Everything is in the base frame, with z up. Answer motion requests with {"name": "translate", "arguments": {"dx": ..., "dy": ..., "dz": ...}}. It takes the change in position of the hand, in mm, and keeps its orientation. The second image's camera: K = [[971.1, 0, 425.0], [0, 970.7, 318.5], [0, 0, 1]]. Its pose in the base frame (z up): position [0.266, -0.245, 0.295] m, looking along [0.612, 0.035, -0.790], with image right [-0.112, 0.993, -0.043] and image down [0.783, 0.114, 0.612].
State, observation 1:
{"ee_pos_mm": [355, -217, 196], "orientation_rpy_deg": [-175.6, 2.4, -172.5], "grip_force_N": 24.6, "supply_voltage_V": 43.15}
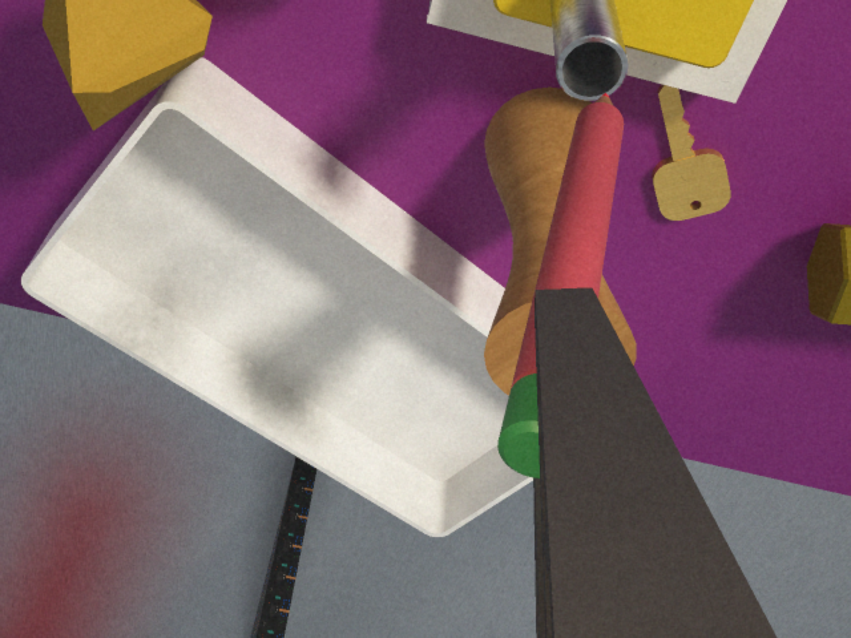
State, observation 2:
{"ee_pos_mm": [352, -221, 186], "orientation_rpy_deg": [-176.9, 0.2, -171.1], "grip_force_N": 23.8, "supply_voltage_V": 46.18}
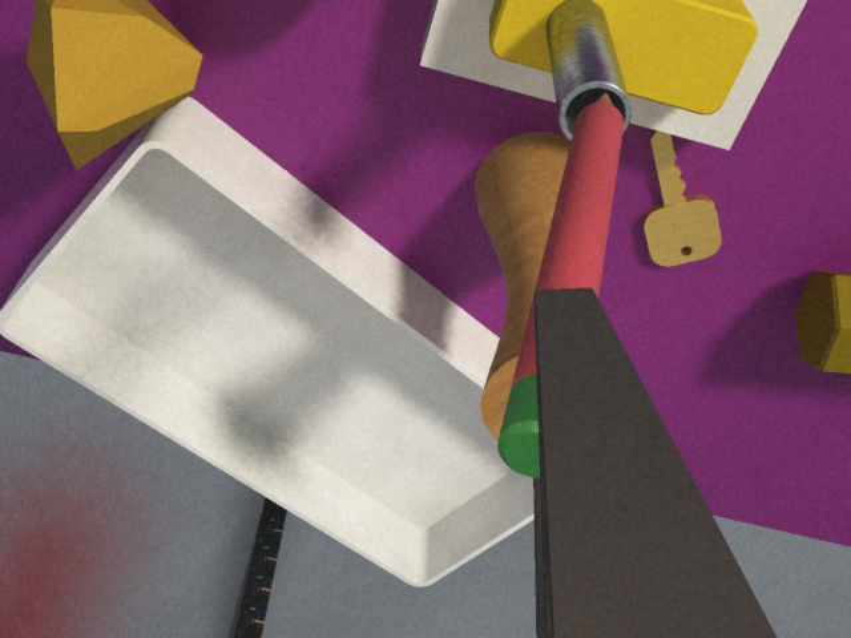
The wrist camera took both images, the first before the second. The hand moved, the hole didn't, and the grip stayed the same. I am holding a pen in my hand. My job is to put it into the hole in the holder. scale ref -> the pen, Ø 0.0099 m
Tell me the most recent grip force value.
23.8 N
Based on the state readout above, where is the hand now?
[352, -221, 186]
